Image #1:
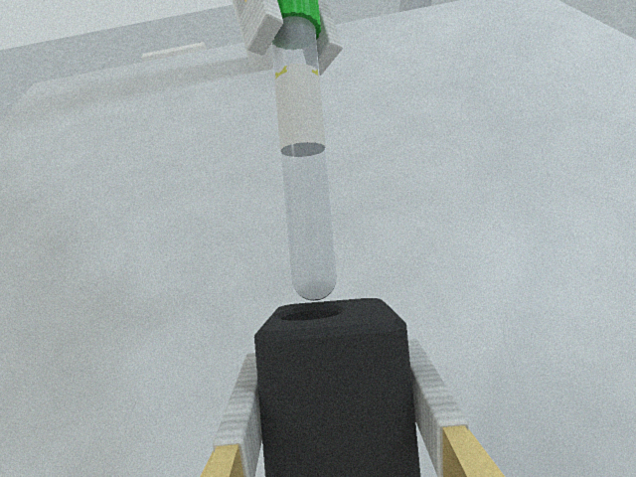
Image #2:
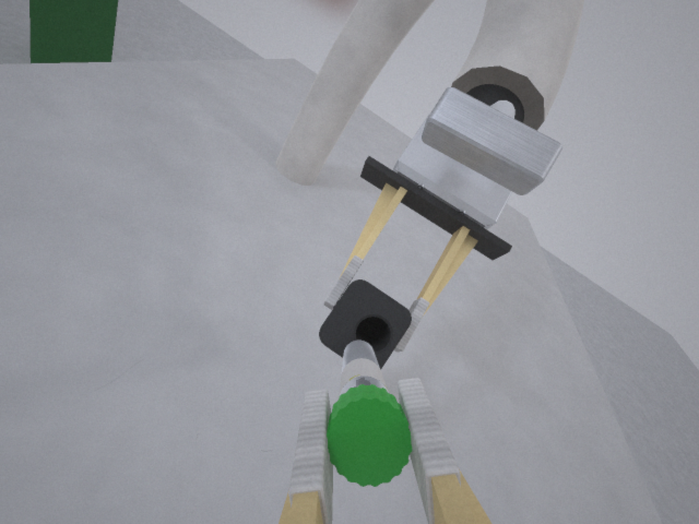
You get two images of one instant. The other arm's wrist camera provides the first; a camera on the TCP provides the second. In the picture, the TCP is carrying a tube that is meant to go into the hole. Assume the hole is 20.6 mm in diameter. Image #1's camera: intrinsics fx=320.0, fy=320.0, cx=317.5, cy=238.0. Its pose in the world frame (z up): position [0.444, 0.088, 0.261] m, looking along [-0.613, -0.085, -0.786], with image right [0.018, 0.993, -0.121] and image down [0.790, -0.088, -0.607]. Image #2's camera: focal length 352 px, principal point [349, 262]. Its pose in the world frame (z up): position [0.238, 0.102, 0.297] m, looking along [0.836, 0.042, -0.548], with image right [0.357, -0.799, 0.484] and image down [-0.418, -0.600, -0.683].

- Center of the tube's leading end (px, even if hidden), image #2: [358, 353]
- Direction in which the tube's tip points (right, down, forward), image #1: [0.09, 1.00, -0.03]
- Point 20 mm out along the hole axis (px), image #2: [375, 339]
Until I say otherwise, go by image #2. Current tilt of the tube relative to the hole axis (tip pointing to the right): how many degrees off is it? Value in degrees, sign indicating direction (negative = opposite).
0.0
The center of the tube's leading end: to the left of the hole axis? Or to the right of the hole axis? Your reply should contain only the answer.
Left
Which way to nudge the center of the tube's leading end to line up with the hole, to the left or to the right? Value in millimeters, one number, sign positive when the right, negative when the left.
8.7
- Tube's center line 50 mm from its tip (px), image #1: [304, 169]
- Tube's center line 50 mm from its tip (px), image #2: [361, 374]
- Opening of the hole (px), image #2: [373, 334]
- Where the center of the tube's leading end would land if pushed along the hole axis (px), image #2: [358, 352]
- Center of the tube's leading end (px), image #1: [315, 300]
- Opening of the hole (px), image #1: [310, 312]
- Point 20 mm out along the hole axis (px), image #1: [305, 253]
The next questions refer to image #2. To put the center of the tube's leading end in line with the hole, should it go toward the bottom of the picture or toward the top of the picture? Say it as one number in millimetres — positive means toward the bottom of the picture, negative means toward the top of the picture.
-10.3
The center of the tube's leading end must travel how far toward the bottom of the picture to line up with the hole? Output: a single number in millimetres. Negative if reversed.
-10.3
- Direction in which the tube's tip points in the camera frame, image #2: [0.00, 0.07, 1.00]
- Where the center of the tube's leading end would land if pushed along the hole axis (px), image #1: [316, 304]
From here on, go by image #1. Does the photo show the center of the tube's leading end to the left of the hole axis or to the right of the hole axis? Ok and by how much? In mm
Right, 2.3 mm
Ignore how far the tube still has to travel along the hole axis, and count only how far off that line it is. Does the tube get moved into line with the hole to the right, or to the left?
left
